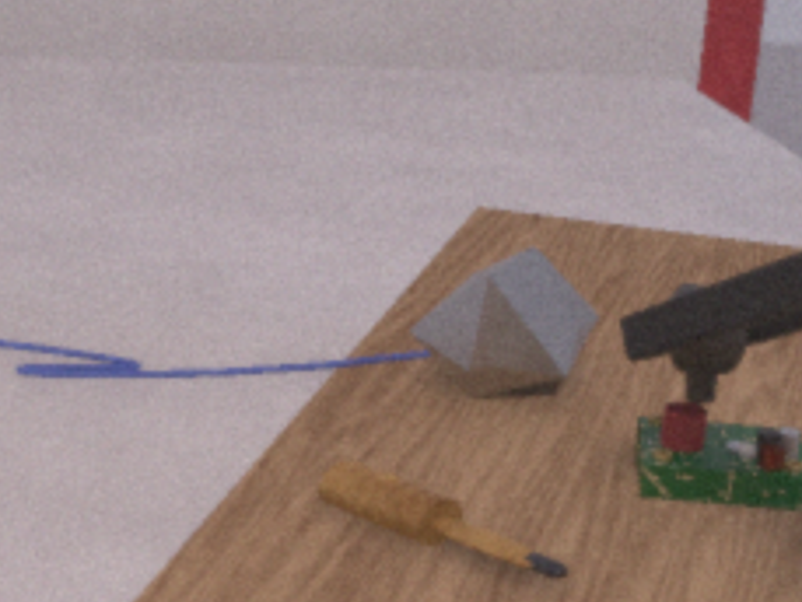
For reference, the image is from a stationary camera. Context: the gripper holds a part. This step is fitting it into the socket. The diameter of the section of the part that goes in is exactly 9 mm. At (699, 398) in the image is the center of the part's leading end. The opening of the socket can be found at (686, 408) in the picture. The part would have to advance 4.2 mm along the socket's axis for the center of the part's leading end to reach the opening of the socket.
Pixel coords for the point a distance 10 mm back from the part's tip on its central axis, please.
(702, 364)
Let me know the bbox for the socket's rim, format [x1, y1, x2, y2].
[668, 402, 704, 414]
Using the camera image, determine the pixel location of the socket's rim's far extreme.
(687, 402)
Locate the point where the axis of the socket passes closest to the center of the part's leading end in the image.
(688, 394)
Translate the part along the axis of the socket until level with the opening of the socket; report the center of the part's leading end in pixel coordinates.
(697, 412)
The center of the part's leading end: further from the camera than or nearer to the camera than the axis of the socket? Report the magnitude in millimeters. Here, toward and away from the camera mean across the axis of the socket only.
Hard to tell from this view: probably between 12 mm nearer and 2 mm further. I'd look again from closer, or from another side.
